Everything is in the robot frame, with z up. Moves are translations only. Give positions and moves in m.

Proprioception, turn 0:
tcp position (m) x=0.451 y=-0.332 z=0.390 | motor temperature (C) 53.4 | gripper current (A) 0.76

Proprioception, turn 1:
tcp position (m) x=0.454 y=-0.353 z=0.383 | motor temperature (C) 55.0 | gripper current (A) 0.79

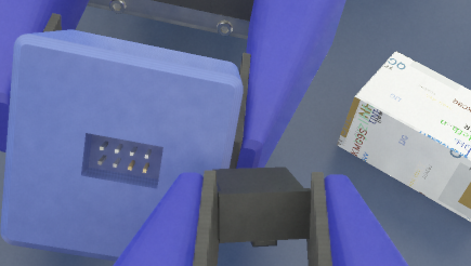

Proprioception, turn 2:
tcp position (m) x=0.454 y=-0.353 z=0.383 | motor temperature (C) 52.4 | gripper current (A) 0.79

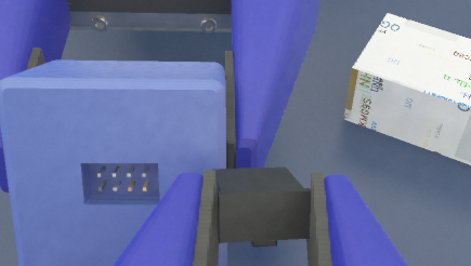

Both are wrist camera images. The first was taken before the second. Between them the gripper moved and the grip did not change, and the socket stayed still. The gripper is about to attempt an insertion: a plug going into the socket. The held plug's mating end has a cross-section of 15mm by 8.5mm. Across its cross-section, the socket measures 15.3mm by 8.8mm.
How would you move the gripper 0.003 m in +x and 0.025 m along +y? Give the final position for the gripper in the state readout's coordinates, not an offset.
x=0.457 y=-0.328 z=0.383
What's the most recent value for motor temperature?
52.4 C
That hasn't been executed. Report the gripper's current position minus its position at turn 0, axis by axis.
x=0.003 y=-0.021 z=-0.007
